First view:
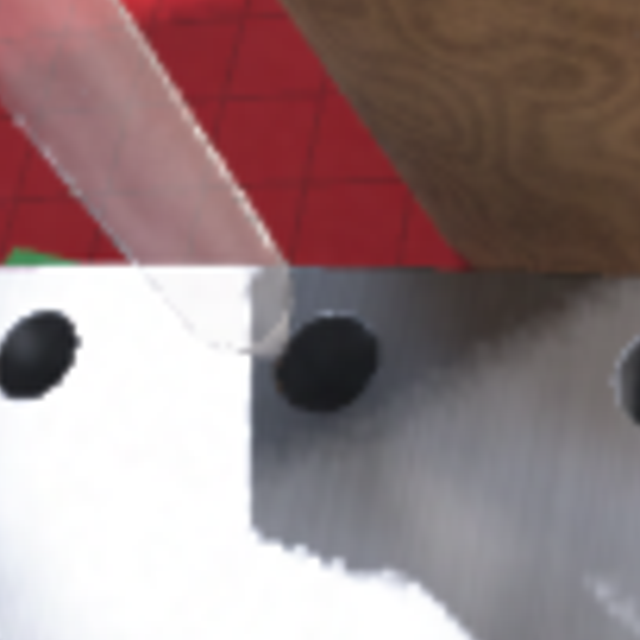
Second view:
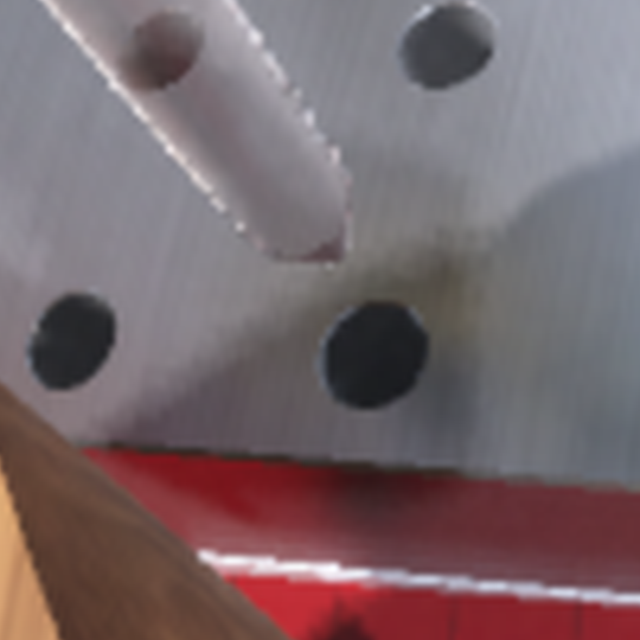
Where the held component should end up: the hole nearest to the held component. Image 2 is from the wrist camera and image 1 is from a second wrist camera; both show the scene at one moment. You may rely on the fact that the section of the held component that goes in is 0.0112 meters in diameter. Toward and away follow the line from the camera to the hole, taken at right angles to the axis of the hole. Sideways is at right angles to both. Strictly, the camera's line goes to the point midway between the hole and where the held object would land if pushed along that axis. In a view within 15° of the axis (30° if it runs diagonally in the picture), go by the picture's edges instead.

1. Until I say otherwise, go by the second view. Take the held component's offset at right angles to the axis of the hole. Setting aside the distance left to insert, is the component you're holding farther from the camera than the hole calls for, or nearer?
Farther
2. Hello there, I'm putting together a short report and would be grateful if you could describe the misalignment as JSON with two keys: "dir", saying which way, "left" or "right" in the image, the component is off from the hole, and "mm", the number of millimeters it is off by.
{"dir": "right", "mm": 3.6}
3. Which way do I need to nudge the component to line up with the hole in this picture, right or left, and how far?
Left, 3.6 mm
